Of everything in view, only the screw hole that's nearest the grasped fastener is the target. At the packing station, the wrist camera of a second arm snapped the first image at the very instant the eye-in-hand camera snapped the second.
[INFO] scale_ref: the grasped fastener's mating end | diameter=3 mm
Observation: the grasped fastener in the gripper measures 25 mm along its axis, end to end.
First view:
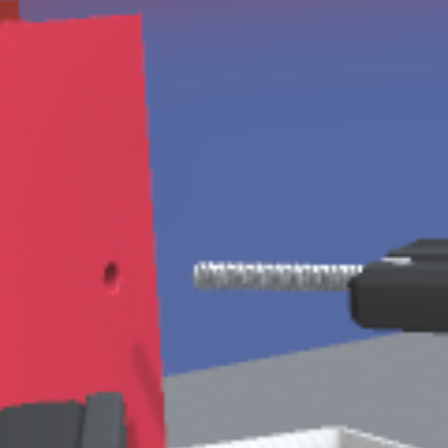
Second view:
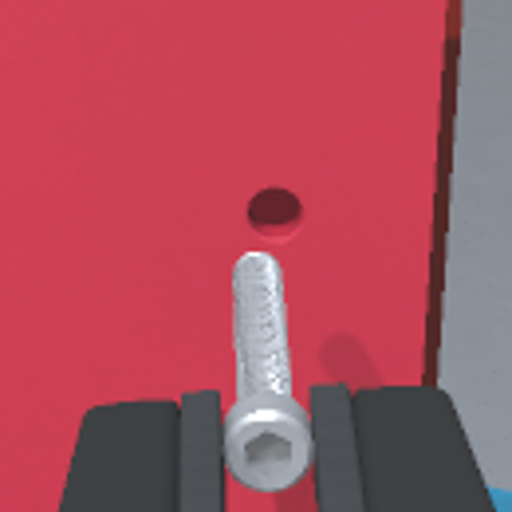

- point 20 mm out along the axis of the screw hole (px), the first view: (269, 280)
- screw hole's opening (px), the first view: (112, 278)
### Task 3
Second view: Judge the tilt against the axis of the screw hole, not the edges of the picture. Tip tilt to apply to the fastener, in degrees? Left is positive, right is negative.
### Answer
-2°
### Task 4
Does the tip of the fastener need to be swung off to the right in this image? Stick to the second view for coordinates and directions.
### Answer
Yes.
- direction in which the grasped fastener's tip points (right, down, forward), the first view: [-0.87, 0.00, 0.49]
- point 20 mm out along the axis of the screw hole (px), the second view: (273, 335)
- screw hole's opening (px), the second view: (275, 215)
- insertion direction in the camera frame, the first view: [-0.85, 0.00, 0.52]
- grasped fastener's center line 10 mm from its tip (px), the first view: (280, 277)
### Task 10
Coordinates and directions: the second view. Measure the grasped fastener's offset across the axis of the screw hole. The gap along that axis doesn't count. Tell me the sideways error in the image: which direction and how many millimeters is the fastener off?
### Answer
Left, 1 mm
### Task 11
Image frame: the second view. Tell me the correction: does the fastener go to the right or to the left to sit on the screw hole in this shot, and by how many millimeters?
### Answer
To the right, 1 millimeter
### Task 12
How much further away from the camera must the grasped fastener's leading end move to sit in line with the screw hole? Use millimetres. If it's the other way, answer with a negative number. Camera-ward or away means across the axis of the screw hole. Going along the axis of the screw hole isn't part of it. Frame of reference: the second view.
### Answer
1
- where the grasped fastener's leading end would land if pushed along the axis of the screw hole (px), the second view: (259, 206)
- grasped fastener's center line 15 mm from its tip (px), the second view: (263, 375)
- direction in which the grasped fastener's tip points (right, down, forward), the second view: [0.06, -0.36, 0.93]
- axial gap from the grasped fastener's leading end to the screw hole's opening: 12 mm
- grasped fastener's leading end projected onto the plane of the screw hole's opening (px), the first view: (107, 275)
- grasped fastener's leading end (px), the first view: (198, 276)
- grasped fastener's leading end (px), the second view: (257, 273)
